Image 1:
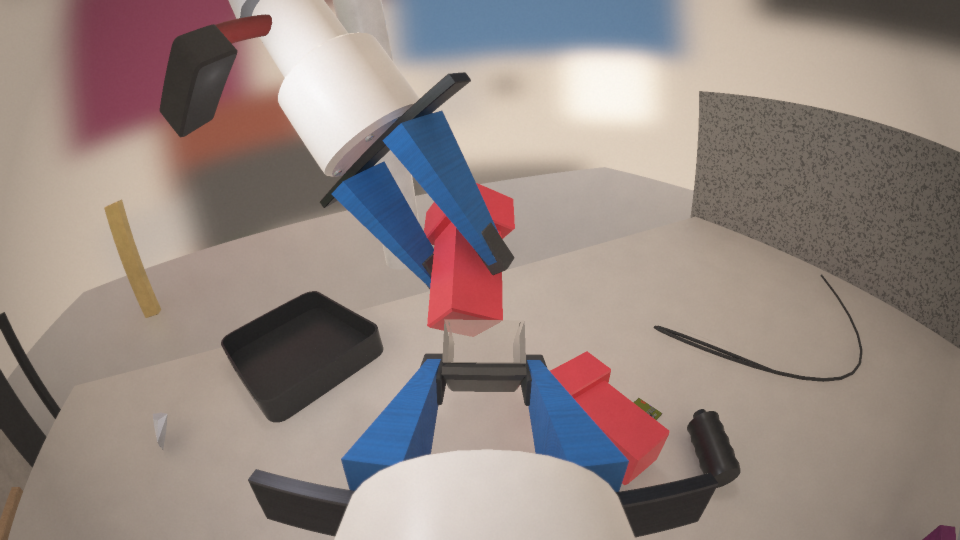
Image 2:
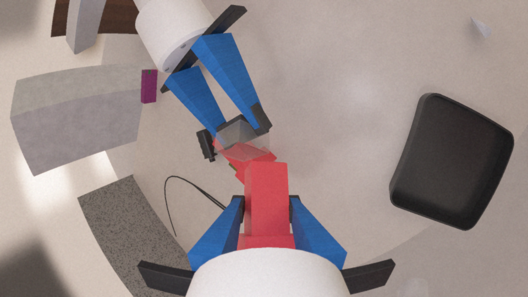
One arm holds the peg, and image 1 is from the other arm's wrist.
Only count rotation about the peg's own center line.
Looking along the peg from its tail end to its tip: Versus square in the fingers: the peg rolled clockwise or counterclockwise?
clockwise
